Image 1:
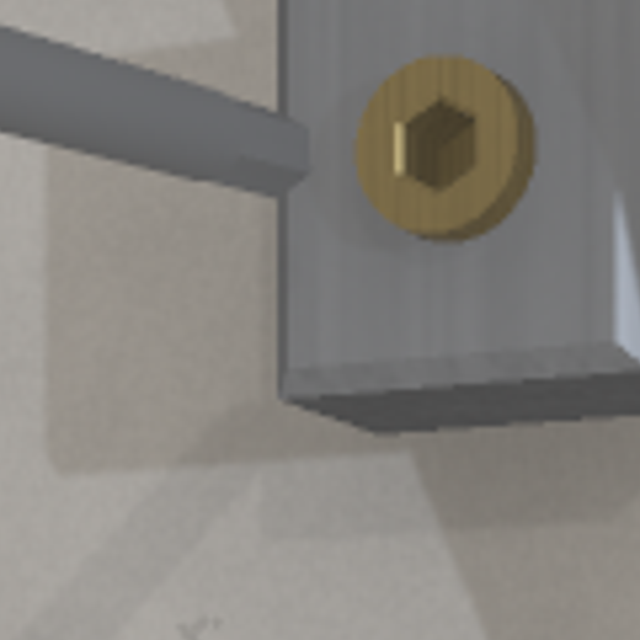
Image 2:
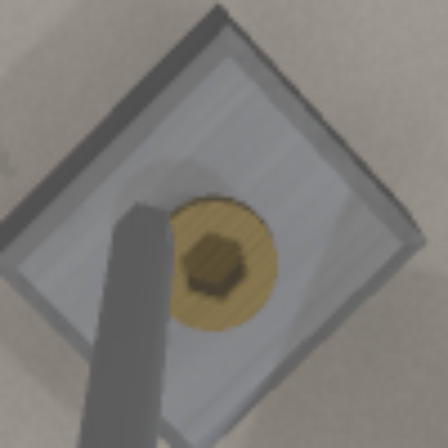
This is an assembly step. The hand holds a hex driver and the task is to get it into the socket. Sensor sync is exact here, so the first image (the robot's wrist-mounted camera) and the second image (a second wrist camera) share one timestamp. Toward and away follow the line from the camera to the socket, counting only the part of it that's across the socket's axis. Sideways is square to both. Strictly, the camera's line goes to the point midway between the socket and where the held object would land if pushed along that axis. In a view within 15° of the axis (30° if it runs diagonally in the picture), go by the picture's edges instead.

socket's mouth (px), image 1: x=435, y=144
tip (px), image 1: x=277, y=155
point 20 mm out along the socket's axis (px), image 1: x=296, y=68
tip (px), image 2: x=145, y=232
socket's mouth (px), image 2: x=214, y=267
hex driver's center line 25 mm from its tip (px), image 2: x=134, y=314
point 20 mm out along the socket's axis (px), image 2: x=227, y=316
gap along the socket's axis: 7.1 mm
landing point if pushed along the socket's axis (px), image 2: x=142, y=217
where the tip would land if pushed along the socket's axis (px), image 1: x=327, y=179
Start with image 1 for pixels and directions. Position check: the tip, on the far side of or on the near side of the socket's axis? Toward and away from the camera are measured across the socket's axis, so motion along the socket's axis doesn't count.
far side
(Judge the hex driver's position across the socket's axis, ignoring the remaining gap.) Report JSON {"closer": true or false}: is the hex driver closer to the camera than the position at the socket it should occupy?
{"closer": false}
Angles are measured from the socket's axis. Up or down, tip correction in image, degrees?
Down 5°
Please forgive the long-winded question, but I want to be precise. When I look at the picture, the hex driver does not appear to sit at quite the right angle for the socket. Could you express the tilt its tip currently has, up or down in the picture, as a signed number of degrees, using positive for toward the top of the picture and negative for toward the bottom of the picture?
+5°
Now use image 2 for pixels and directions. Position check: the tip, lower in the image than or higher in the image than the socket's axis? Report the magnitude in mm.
4.3 mm higher
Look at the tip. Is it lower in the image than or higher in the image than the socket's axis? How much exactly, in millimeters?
4.3 mm higher
